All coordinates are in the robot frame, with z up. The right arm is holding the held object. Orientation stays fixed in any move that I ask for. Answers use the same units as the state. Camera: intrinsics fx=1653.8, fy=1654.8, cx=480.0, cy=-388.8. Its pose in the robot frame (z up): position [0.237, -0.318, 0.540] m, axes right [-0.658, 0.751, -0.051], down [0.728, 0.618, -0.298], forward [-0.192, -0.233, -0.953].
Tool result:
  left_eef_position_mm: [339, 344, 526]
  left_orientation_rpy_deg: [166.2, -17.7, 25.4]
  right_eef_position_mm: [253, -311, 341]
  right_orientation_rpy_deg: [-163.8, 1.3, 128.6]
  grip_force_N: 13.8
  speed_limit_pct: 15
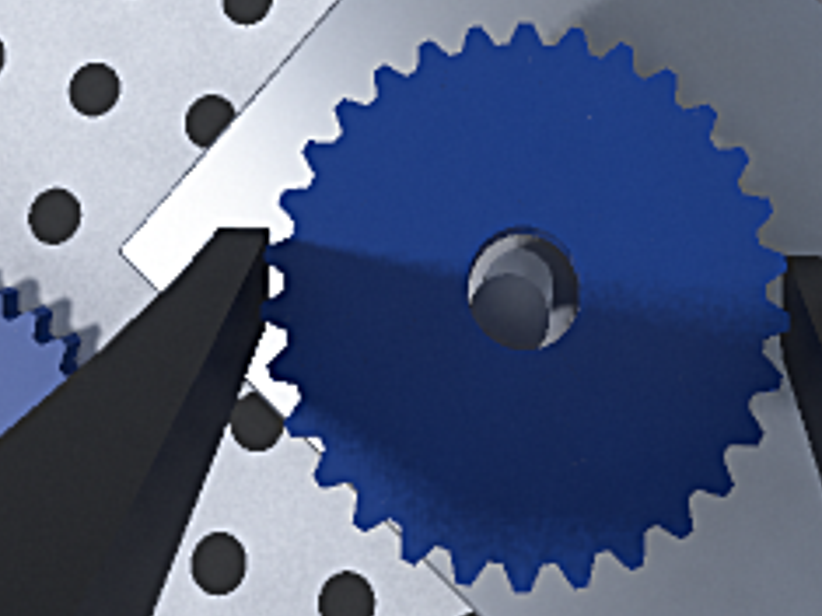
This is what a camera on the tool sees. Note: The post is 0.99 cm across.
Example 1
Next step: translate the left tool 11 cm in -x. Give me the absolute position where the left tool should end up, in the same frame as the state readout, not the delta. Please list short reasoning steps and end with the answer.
Now at [339, 344, 526]
Move by [-110, 0, 0]
x: 339 - 110 = 229
y: 344 + 0 = 344
z: 526 + 0 = 526
Final answer: [229, 344, 526]
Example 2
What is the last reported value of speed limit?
15%
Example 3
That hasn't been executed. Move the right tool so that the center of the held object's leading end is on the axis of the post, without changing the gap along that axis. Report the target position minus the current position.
[4, 1, 0]
